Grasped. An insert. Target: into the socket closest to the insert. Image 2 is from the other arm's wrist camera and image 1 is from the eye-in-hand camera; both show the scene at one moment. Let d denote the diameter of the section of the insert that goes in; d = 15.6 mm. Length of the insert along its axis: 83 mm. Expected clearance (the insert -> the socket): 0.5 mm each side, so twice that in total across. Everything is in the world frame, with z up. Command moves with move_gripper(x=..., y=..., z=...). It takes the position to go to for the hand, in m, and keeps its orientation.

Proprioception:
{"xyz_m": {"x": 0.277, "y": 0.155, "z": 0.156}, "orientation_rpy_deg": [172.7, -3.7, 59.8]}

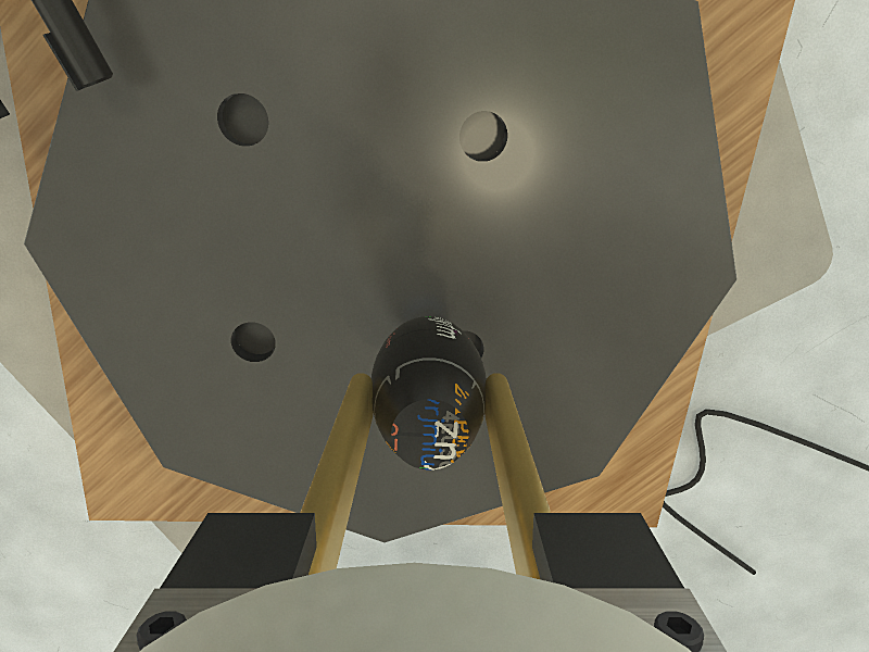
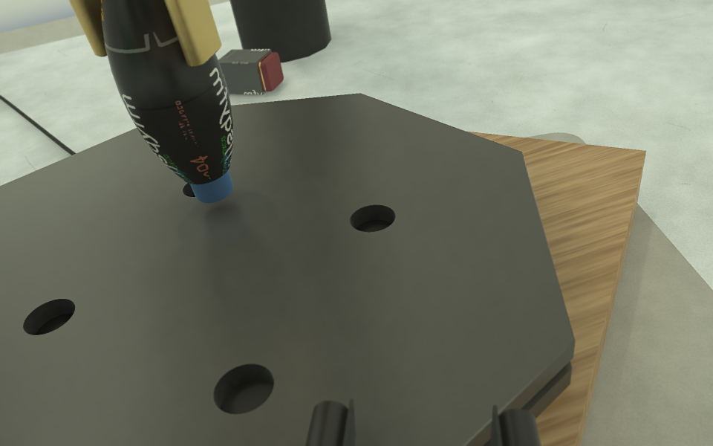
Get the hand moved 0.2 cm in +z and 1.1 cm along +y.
move_gripper(x=0.277, y=0.166, z=0.158)

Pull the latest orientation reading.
[172.7, -3.7, 59.8]

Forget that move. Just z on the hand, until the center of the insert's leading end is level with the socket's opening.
move_gripper(x=0.277, y=0.155, z=0.151)
